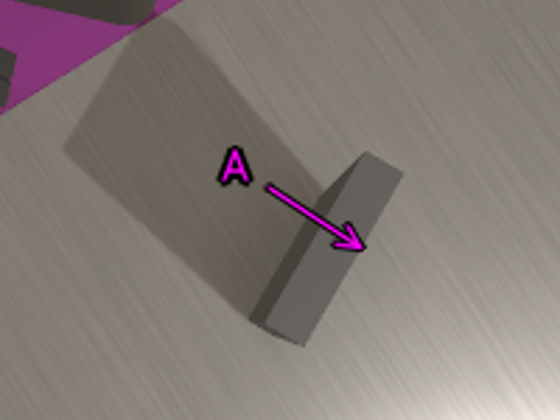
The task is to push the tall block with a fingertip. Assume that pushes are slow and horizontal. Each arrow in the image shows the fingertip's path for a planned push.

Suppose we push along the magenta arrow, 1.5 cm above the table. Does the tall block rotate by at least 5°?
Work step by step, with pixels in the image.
The push goes from (268, 187) to (360, 247).
In the image, it goes mostly right.
The center of mass is at (312, 258). Projected to the push's height, it's at (300, 265).
The push's line passes above the center of mass.
Pushing right, above the center of mass, turns it clockwise.
Answer: Yes.
